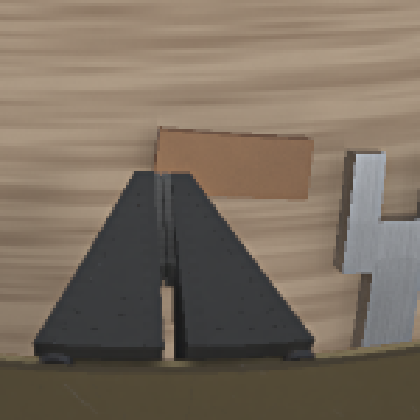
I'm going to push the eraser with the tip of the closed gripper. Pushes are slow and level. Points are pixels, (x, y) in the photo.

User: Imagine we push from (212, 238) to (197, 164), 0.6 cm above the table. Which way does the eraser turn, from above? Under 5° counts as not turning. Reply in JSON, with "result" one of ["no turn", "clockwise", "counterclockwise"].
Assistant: {"result": "clockwise"}
